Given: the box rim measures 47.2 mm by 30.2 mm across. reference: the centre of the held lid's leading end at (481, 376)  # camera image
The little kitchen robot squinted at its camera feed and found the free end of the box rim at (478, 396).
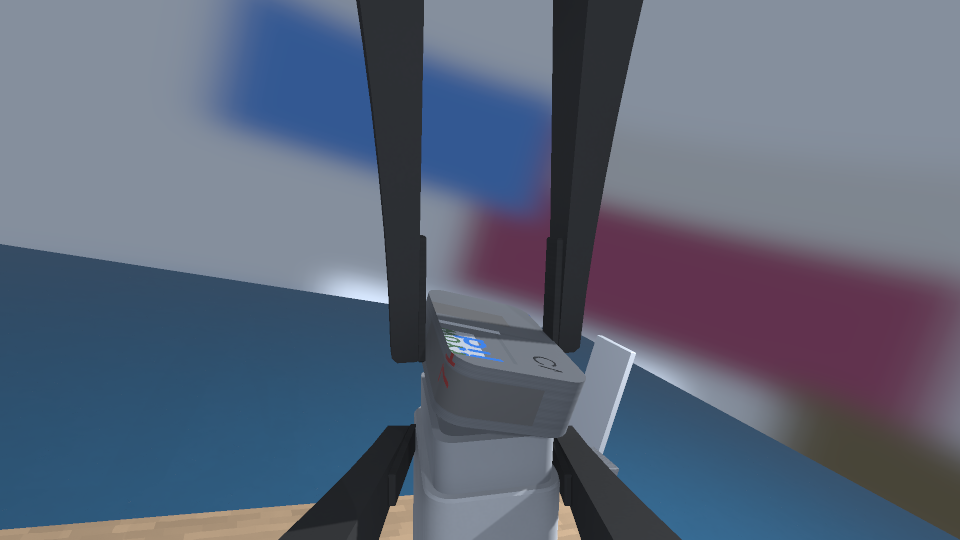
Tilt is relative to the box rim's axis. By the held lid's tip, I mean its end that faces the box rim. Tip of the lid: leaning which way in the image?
Left

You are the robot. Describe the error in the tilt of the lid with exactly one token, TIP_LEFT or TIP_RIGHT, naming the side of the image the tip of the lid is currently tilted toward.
TIP_LEFT

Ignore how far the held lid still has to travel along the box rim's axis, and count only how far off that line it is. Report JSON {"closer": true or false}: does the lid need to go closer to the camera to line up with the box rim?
{"closer": false}

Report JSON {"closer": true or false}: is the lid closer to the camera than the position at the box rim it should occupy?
{"closer": true}

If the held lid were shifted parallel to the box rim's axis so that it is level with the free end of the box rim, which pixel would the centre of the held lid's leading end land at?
(480, 401)

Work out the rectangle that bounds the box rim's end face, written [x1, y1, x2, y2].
[420, 365, 559, 444]

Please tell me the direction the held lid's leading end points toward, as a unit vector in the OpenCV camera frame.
[-0.29, 0.94, 0.19]

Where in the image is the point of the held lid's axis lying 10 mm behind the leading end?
(491, 344)

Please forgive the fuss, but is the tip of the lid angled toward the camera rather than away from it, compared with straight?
No

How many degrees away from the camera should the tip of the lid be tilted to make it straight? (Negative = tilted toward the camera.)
-4°

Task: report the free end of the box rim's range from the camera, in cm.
12.6 cm

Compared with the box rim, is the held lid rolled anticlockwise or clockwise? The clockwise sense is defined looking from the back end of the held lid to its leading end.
anticlockwise

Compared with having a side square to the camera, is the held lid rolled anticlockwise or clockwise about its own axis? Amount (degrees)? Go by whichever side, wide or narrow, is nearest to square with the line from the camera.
22° anticlockwise

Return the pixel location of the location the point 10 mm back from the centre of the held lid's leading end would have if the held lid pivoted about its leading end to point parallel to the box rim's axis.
(482, 341)

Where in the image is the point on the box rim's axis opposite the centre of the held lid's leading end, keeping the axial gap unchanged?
(479, 372)
